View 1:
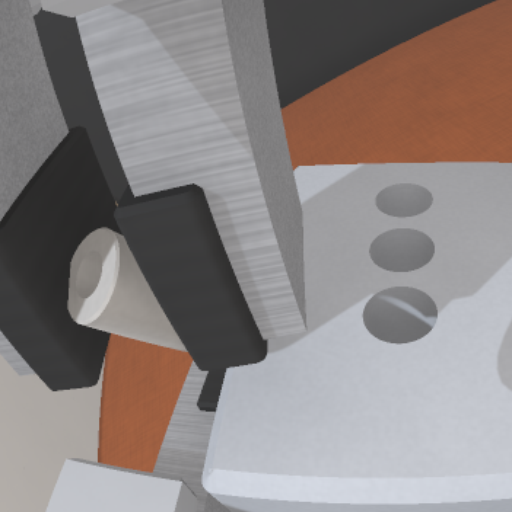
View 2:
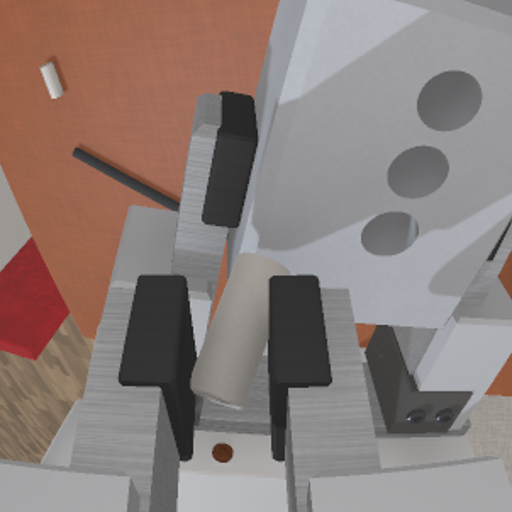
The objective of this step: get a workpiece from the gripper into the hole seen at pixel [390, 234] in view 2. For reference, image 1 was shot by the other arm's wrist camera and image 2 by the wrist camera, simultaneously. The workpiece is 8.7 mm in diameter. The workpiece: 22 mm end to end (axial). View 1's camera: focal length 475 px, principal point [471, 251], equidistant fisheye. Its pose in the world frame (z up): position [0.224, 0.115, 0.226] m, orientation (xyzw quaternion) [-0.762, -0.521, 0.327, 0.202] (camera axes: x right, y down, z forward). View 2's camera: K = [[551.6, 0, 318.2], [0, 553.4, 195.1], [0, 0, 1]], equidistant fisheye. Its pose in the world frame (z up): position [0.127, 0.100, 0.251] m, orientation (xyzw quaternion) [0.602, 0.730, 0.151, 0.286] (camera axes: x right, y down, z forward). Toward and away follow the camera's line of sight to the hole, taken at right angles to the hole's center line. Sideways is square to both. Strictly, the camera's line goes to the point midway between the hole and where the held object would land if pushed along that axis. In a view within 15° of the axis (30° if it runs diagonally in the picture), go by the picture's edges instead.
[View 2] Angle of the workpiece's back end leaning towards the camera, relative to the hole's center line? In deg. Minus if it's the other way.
-19
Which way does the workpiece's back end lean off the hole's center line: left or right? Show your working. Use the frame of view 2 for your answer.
Tip at [263, 266]
20 mm back along its center line: [218, 389]
If it were straight, that would be at [271, 375]
The difference has a component of 63.4 px left
At about 7.24 px/mm, that's 63.4 / 7.24 = 8.8 mm
Its back end leans asin(8.8 / 20) = 26° that way, so its tip points right
So: Left
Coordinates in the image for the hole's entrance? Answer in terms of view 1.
[400, 313]
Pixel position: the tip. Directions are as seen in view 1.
[233, 325]
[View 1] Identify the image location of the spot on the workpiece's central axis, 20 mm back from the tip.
[101, 279]
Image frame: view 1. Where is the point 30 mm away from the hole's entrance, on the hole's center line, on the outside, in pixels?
[386, 93]
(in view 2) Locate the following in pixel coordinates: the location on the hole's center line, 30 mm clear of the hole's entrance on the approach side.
[438, 391]
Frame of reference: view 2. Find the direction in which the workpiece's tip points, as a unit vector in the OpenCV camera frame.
[0.29, -0.83, 0.48]
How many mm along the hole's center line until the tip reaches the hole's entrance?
4.8 mm
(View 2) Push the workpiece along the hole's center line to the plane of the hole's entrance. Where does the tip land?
[262, 245]
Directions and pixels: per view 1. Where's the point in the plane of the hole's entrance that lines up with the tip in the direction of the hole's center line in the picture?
[244, 349]
